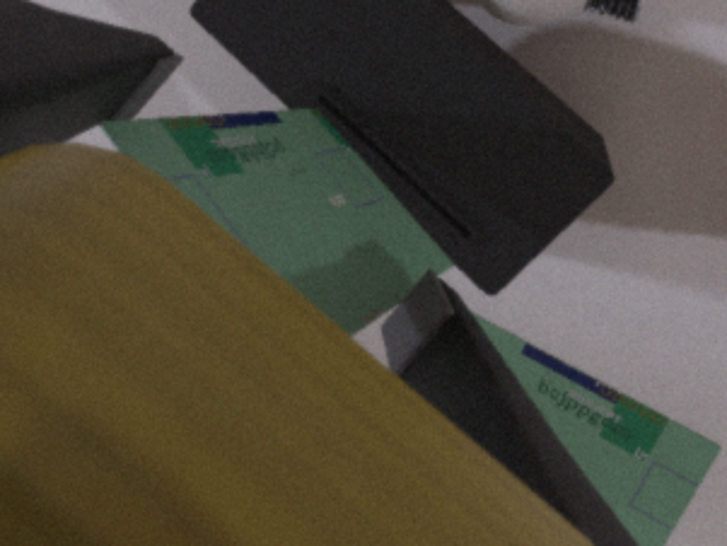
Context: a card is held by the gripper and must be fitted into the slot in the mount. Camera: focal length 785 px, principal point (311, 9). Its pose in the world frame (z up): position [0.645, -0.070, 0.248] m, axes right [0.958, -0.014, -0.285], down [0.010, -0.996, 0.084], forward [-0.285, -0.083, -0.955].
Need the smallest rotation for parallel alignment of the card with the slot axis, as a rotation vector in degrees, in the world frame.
[10, 11, 0]
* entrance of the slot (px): (392, 164)
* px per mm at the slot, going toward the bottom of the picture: 3.6
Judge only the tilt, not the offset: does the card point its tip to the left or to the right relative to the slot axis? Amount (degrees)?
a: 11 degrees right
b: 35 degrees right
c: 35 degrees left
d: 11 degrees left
a
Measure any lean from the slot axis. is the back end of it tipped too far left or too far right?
left
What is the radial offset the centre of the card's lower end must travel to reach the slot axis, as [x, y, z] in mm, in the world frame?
[1.2, 2.6, 0.0]
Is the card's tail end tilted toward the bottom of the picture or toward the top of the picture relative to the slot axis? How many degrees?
up, 9 degrees
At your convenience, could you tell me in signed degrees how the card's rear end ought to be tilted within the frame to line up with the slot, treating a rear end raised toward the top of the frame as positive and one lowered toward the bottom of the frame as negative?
-9°
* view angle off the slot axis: 19 degrees
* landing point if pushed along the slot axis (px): (387, 173)
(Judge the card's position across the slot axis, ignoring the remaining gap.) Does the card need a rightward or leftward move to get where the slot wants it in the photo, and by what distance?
Rightward, 1.1 mm
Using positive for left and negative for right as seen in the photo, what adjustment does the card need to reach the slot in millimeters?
-1.1 mm
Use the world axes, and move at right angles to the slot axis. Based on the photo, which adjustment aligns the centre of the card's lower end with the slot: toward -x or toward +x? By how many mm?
+x, 1.2 mm
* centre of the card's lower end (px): (381, 183)
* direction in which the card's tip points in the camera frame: [0.46, 0.08, 0.89]
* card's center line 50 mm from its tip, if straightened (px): (331, 257)
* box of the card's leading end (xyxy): [318, 111, 450, 262]
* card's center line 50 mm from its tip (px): (289, 210)
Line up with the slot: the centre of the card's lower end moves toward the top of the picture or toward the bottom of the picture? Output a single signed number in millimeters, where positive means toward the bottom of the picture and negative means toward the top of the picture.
-2.6
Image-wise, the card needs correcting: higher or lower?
Higher
